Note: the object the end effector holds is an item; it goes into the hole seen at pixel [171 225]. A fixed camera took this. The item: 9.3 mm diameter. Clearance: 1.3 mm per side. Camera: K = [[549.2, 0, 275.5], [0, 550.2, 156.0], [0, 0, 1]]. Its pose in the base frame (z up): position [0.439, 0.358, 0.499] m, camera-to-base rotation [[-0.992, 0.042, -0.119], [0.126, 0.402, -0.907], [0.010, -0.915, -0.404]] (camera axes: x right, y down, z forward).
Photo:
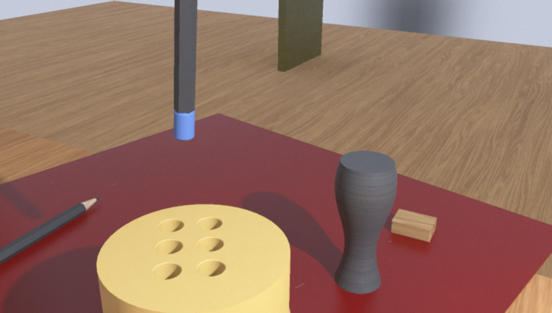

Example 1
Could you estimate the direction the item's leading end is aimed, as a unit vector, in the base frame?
[0.07, -0.06, -1.00]
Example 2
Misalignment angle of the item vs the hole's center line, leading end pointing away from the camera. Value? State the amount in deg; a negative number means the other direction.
4
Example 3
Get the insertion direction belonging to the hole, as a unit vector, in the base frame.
[0.00, 0.00, -1.00]
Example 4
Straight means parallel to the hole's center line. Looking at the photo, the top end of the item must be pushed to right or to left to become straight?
left
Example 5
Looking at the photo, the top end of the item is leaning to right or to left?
right
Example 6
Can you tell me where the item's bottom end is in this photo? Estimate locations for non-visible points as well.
(183, 137)
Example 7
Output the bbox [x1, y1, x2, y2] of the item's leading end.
[175, 134, 191, 140]
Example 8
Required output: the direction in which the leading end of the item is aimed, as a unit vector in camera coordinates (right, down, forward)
[-0.09, 0.89, 0.45]
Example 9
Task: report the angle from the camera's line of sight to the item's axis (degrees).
65
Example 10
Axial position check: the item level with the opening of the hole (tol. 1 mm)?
No
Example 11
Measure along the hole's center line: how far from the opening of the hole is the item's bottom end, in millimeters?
46 mm
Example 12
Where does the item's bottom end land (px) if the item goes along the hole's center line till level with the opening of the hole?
(189, 224)
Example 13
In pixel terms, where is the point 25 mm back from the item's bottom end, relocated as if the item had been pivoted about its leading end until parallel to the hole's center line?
(180, 84)
